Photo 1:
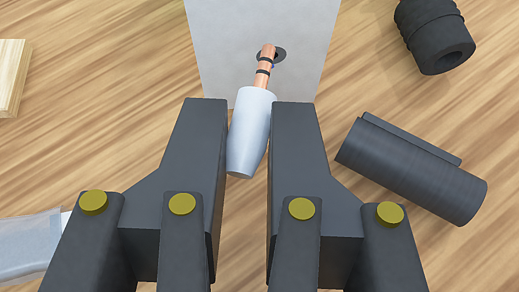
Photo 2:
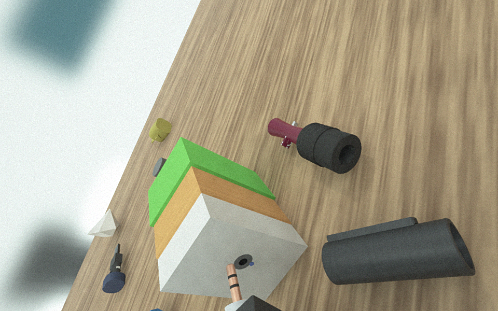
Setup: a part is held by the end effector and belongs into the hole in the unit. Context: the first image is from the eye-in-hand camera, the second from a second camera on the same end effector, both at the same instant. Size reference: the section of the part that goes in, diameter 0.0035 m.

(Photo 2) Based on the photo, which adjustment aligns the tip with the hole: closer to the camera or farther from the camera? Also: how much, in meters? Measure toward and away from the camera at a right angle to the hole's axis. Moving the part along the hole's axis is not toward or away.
farther, 0.0047 m
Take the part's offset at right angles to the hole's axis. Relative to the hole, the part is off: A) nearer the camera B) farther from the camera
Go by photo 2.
A
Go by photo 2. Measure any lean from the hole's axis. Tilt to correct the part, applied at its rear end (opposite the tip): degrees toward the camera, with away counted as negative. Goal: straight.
17°
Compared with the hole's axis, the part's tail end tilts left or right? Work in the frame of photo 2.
left
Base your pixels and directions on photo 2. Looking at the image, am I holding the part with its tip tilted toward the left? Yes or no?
No
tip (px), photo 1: x=269, y=46
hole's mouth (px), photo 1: x=271, y=55
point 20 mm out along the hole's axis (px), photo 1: x=280, y=121
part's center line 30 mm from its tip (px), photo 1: x=243, y=156
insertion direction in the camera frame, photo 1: [-0.10, -0.92, 0.39]
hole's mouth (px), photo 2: x=243, y=261
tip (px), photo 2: x=229, y=264
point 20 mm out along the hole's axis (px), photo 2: x=263, y=307
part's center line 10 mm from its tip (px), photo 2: x=235, y=292
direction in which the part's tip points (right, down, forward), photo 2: [-0.27, -0.70, 0.66]
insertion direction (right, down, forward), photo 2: [-0.37, -0.43, 0.83]
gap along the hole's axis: 0.0019 m
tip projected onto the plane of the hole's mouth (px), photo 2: x=228, y=260
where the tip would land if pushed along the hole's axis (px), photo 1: x=268, y=39
